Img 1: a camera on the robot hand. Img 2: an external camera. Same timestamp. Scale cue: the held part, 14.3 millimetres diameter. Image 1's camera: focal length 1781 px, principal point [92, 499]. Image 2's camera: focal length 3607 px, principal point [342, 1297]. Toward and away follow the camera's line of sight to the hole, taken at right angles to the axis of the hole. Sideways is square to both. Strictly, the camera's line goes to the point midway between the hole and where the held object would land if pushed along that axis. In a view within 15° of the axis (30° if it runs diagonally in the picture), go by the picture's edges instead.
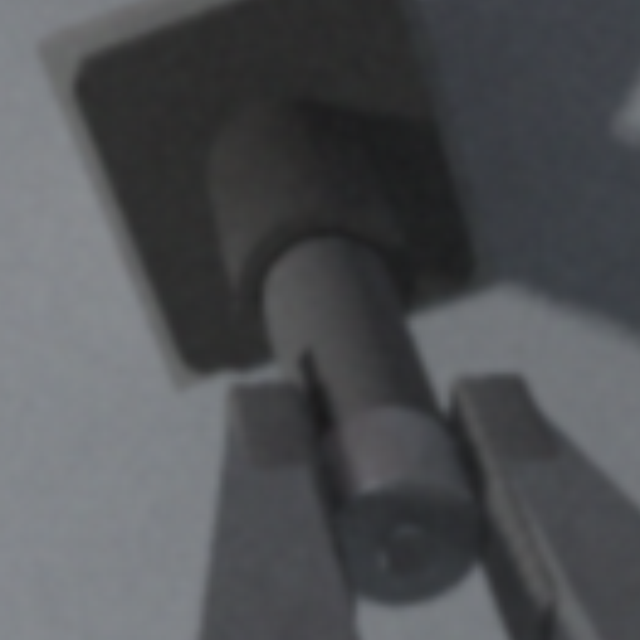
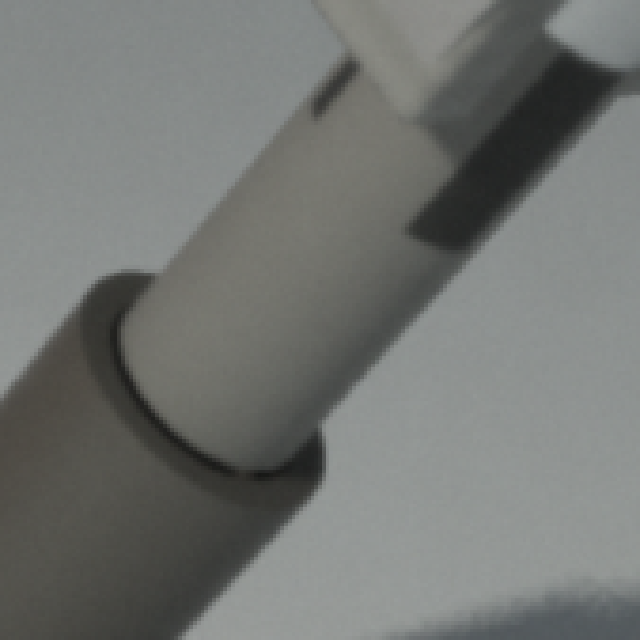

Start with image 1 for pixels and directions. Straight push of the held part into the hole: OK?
Yes. It's lined up and straight, so guide it straight in.
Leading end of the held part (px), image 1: [326, 293]
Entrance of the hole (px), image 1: [325, 292]
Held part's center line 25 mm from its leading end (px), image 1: [361, 404]
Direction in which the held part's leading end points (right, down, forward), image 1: [-0.03, -0.54, 0.84]
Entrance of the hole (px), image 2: [205, 390]
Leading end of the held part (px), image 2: [207, 387]
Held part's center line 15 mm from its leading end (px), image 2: [339, 236]
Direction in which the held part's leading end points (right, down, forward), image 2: [-0.59, 0.49, 0.65]
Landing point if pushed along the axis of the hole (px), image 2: [205, 389]
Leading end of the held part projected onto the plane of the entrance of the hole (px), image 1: [326, 292]
